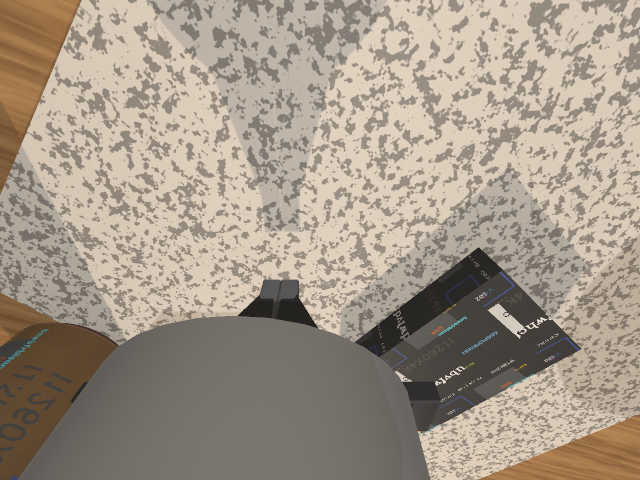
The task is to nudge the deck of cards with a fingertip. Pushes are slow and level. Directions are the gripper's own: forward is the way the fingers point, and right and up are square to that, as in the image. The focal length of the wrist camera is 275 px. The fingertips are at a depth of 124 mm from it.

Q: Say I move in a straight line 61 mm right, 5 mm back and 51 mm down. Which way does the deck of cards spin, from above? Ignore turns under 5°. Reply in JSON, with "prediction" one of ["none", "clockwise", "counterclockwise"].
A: {"prediction": "counterclockwise"}

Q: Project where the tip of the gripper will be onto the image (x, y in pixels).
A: (402, 363)

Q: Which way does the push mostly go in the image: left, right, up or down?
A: right

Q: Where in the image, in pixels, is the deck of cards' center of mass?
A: (447, 352)
